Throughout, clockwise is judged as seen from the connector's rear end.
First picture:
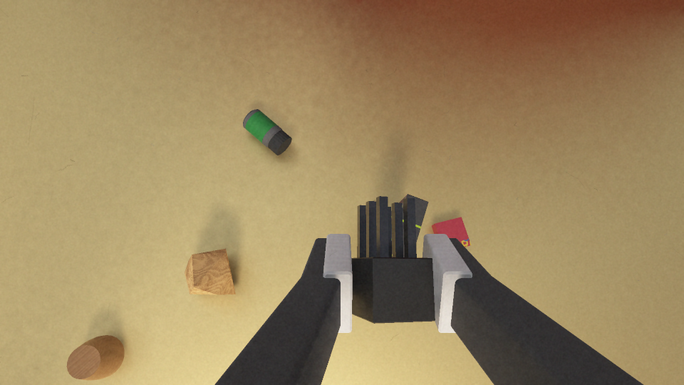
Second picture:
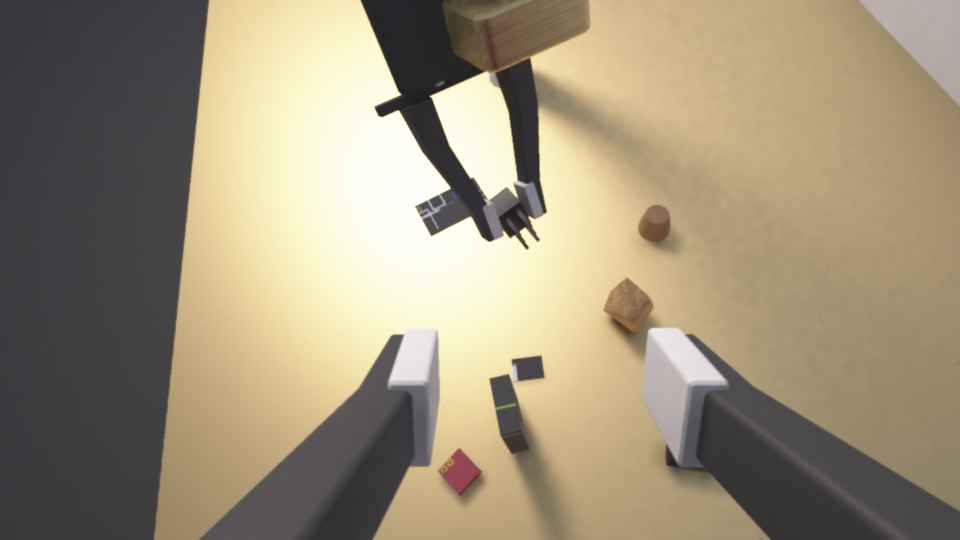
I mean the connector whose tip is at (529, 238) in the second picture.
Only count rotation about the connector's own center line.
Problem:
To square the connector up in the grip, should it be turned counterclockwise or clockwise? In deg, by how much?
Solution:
16° counterclockwise

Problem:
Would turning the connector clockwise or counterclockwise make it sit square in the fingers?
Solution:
Counterclockwise
